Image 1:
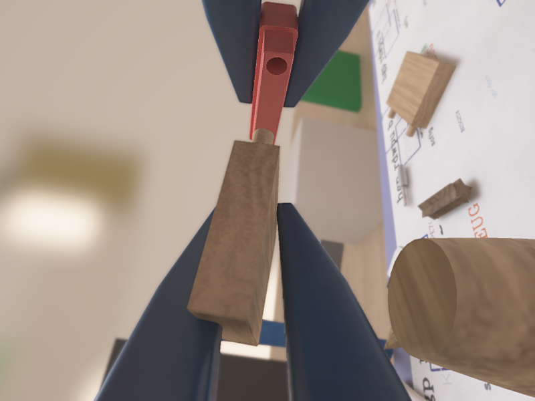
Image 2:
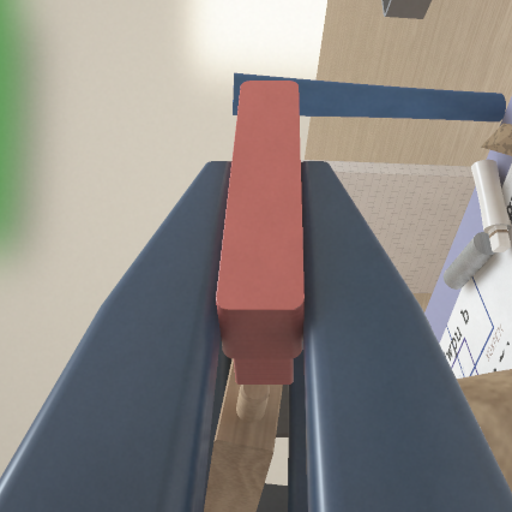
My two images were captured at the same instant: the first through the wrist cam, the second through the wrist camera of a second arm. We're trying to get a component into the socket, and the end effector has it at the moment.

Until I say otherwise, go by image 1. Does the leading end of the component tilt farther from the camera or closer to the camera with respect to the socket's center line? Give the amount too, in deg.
Farther, 1 degree

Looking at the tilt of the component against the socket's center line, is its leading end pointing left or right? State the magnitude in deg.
Right, 8 degrees

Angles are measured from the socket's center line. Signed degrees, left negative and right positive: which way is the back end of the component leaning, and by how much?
-8°

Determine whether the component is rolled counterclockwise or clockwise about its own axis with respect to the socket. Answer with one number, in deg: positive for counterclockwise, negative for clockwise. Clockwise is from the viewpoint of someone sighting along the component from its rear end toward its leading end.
+7

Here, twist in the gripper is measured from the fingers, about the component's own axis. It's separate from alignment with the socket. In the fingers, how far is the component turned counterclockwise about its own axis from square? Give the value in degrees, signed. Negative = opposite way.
0

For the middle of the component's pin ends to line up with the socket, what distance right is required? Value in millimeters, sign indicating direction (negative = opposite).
+1

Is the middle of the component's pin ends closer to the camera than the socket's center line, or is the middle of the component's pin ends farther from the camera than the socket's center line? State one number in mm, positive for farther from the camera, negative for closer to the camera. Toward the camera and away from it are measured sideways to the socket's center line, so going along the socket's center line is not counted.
+7

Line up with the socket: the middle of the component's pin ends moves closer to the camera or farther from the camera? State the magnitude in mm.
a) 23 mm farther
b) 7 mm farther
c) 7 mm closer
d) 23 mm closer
c
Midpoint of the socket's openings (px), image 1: (268, 116)
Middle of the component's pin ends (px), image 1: (265, 176)
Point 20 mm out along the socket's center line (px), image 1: (267, 158)
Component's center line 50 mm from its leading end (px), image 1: (237, 311)
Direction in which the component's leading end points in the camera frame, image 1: [0.17, -0.86, 0.48]
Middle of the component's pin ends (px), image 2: (271, 296)
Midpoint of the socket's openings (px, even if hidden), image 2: (268, 255)
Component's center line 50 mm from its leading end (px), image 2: (249, 398)
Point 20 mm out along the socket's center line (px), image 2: (270, 311)
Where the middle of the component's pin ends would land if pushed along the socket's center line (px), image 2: (269, 231)
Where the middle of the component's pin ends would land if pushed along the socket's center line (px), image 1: (266, 127)
